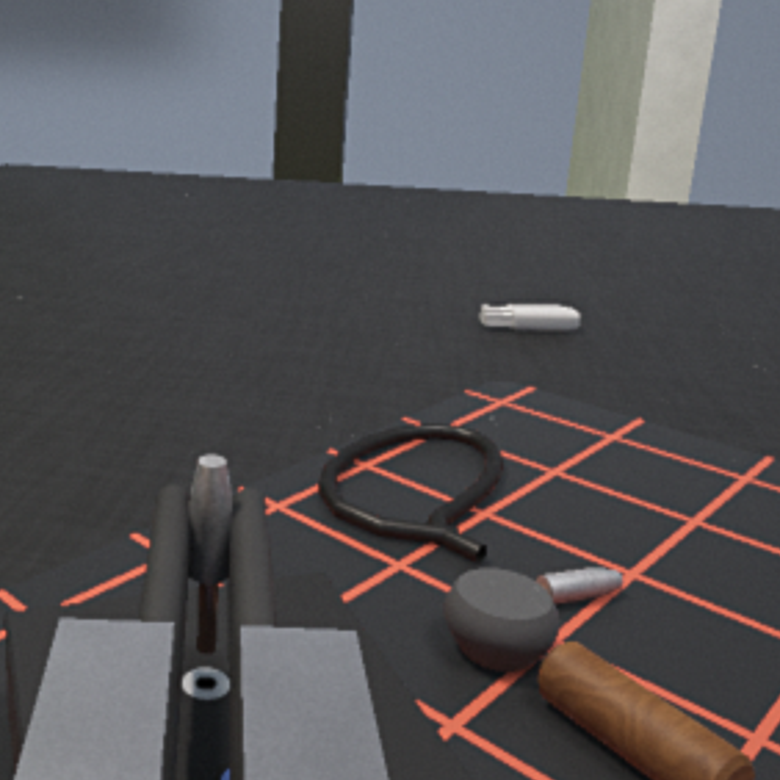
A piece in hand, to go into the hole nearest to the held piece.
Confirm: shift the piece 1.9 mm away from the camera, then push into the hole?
Not yet. That move goes the wrong way. Move the piece 1.9 mm toward the camera. Then guide it straight in.
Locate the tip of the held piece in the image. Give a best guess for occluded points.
[206, 651]
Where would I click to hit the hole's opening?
[206, 683]
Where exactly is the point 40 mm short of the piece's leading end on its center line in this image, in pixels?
[211, 472]
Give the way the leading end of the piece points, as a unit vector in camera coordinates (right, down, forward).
[-0.02, 0.96, 0.27]
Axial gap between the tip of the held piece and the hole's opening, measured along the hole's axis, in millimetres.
6.3 mm
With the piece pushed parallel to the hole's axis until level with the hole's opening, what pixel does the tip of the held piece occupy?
[205, 677]
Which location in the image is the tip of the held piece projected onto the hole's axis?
[206, 656]
